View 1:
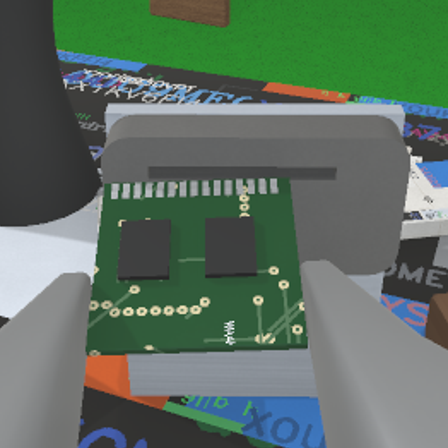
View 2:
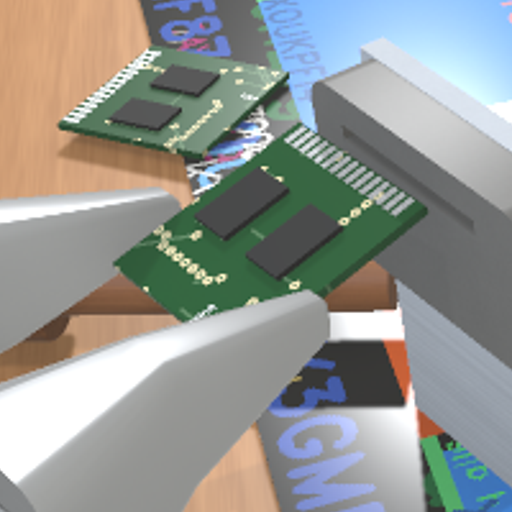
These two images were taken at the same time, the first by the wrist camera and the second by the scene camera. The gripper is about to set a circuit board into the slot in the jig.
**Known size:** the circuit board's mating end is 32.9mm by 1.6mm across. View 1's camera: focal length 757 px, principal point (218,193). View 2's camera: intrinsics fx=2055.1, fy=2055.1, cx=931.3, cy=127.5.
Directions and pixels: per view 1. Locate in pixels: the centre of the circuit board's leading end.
(197,182)
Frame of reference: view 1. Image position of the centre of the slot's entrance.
(242,173)
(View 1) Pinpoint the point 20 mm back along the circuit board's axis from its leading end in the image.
(196,272)
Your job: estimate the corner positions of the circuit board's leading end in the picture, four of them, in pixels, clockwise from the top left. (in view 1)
(104,182), (289,176), (289,182), (105,188)
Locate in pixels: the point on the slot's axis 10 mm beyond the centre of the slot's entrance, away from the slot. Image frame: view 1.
(242,202)
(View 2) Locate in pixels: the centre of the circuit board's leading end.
(363,165)
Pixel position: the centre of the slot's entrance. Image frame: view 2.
(406,178)
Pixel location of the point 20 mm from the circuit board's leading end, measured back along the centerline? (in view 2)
(254,250)
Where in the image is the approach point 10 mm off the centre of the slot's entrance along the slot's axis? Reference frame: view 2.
(347,206)
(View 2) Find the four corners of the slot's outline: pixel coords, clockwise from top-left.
(341,124), (473,220), (475,236), (344,139)
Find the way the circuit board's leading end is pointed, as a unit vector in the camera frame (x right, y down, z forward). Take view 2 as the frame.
[0.66, -0.60, 0.45]
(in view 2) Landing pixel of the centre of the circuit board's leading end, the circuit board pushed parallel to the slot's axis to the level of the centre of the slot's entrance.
(376,159)
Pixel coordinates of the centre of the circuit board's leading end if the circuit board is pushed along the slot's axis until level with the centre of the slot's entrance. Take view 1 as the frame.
(197,176)
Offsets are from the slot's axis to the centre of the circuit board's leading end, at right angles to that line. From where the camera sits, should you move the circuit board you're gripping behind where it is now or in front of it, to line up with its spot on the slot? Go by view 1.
In front
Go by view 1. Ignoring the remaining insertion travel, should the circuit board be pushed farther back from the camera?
No.
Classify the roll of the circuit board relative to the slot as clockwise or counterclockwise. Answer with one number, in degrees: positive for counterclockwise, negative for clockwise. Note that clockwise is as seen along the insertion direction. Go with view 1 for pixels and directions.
1.5
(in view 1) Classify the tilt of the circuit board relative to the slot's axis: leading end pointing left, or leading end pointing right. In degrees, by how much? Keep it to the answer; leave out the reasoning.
2.2° left
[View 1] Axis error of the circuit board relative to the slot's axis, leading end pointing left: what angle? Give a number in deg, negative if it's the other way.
2.2
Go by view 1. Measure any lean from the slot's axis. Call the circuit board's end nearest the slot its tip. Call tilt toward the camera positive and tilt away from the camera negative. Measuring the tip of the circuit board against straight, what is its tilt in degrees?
+15.4°
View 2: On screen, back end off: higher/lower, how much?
Lower, 13.3°
